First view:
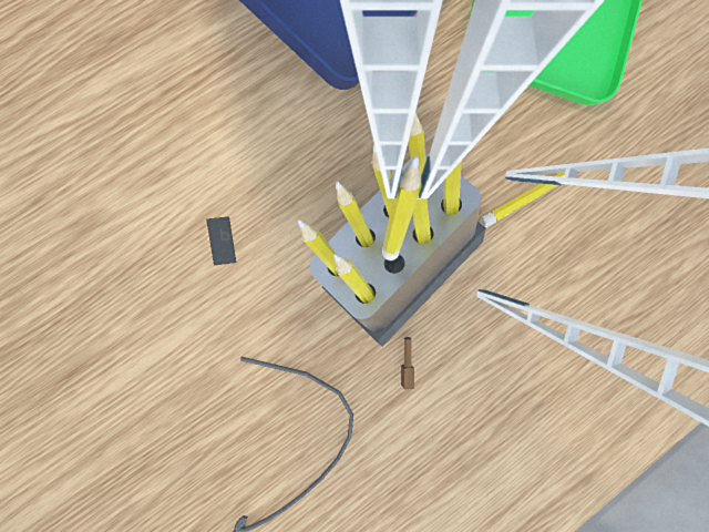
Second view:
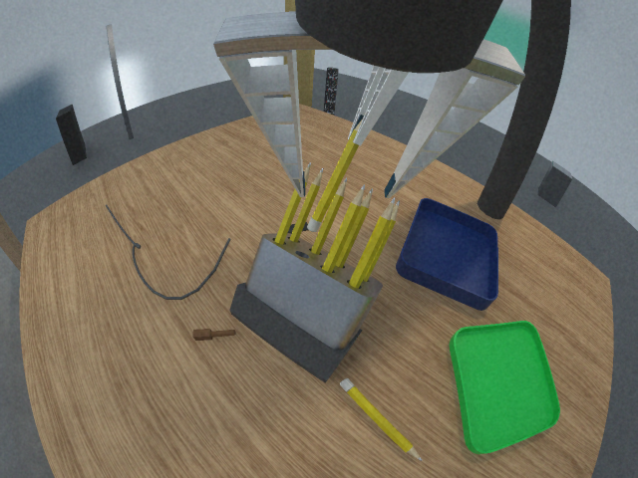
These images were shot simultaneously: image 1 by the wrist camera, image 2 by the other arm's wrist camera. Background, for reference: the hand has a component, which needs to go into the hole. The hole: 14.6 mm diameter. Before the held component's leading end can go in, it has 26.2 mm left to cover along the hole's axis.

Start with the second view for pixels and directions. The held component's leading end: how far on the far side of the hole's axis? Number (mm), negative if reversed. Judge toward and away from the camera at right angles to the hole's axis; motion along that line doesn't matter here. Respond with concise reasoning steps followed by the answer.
The second view: leading end at (311, 229), hole at (302, 254)
The first view: leading end at (390, 252), hole at (394, 263)
Let g be the gap along the axis, d the offset away from the second view's camera, and s the offset to the right in the second view
s ≈ -0.8 mm
In the second view it looks 24.7 mm out along the axis: 0.95 g + 0.3 d = 24.7
In the first view it looks 0.1 mm across the axis (right is positive): -0.75 d + 0.66 s = 0.1
Solving: g = 26.3 mm, d = -0.8 mm
Answer: -0.8
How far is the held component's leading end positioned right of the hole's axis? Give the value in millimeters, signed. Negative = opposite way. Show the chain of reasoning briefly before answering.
Leading end at (311, 229), hole at (302, 254)
Gap along the axis ≈ 26.2 mm
Pushed straight in, it lands at (301, 254)
Its miss has a component of 0.8 px left
Scale that way ≈ 1.05 px/mm
Offset = 0.8 / 1.05 = 0.8 mm
Answer: -0.8
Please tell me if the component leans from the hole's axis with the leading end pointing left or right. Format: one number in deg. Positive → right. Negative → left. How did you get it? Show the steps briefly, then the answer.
Leading end at (311, 229)
50 mm back along its center line: (334, 181)
If it were straight, that would be at (332, 179)
The difference has a component of 2.9 px right
At about 1.14 px/mm, that's 2.9 / 1.14 = 2.5 mm
Its tail end leans asin(2.5 / 50) = 3° that way, so its leading end points left
Answer: -3
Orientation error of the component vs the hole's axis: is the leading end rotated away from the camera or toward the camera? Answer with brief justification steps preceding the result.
If it were straight, the component would be seen about 78° from end-on
It's seen about 66° from end-on
Its tail end leans 78 - 66 = 12° toward the camera, so its leading end points away from the camera
Answer: Away
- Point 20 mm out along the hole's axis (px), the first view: (390, 254)
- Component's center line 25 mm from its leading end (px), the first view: (393, 239)
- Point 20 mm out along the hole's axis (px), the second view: (310, 235)
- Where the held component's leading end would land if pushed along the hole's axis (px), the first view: (395, 264)
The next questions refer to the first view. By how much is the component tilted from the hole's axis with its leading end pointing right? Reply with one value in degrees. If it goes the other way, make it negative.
-11
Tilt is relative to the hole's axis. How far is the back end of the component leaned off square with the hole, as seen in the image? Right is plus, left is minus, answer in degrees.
11°
